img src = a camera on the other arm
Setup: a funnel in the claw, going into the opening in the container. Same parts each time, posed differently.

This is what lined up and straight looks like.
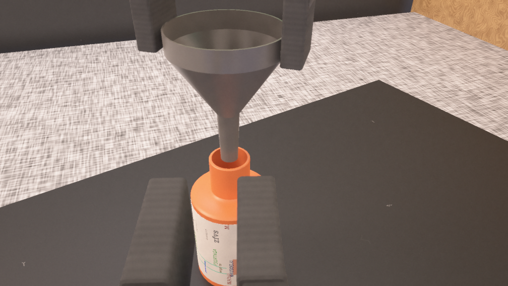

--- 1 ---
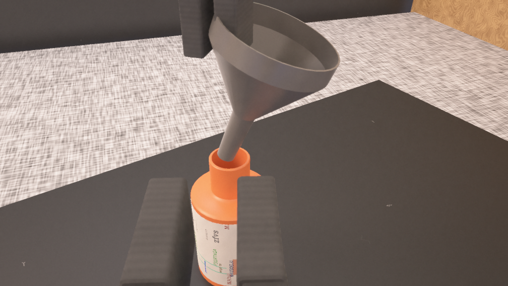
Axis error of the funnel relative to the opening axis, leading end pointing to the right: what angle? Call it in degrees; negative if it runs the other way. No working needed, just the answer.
-20
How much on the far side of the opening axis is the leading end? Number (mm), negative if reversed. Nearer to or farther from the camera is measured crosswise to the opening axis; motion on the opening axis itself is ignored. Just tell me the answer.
-6
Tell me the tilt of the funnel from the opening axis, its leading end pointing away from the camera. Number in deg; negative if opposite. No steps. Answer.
6
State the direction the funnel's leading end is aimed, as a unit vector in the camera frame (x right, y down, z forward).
[-0.36, 0.73, 0.59]

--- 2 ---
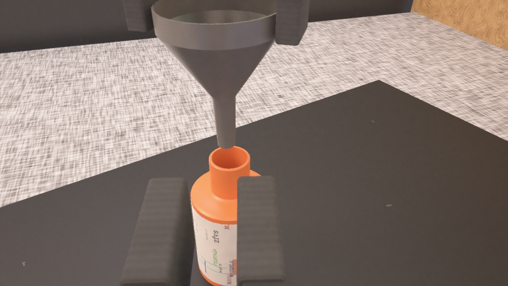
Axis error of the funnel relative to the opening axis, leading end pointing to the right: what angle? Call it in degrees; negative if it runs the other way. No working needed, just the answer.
1
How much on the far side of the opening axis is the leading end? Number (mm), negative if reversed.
-1
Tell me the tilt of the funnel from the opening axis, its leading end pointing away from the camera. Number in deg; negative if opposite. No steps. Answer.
0
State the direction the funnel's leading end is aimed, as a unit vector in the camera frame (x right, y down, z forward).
[0.01, 0.82, 0.57]

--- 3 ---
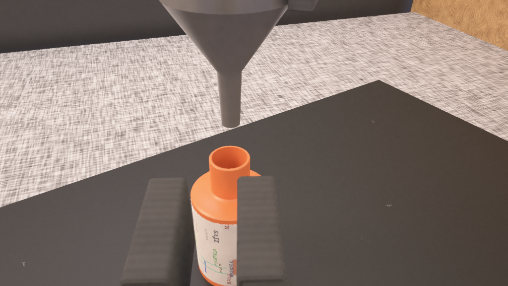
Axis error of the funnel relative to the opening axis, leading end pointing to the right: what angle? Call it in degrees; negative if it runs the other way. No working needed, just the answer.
0
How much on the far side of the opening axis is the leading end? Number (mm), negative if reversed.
-3
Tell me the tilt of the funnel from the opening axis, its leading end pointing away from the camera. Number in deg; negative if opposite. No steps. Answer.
0
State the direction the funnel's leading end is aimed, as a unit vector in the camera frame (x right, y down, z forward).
[-0.01, 0.82, 0.57]

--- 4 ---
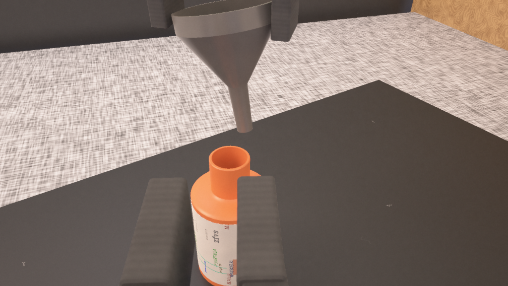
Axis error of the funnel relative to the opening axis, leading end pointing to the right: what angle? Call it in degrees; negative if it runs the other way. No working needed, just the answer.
8
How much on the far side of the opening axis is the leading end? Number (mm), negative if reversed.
27
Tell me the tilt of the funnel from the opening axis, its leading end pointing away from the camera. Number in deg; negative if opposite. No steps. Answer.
-8
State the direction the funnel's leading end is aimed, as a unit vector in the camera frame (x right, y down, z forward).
[0.14, 0.88, 0.45]

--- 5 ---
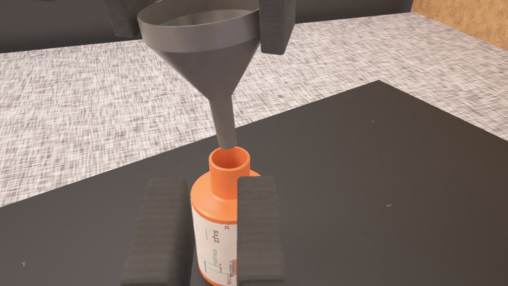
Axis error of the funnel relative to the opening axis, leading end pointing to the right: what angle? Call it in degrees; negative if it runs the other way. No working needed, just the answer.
7
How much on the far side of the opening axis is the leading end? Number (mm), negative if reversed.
-3
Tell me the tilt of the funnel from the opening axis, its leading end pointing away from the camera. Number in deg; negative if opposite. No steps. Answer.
-1
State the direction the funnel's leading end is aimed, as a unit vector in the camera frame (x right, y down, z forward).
[0.10, 0.82, 0.57]

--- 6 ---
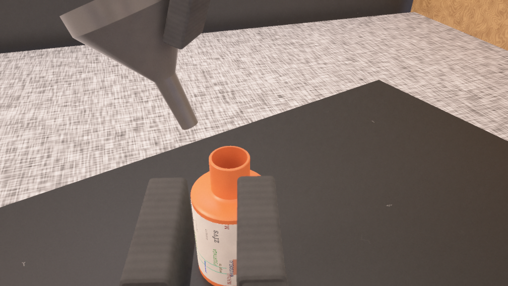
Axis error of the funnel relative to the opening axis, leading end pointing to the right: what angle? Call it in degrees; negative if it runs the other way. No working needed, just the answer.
21
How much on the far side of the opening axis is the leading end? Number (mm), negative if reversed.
7
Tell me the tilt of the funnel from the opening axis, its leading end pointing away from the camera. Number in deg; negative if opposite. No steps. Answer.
-9
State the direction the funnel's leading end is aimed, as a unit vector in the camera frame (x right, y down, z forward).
[0.36, 0.81, 0.45]

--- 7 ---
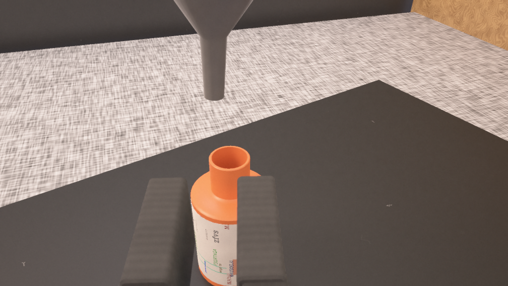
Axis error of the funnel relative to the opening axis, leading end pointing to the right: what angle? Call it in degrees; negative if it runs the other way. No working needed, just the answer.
-2
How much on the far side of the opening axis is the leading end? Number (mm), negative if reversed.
-8
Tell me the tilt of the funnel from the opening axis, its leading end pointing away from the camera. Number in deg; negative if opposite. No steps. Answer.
0
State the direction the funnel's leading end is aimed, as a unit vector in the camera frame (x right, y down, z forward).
[-0.05, 0.82, 0.57]
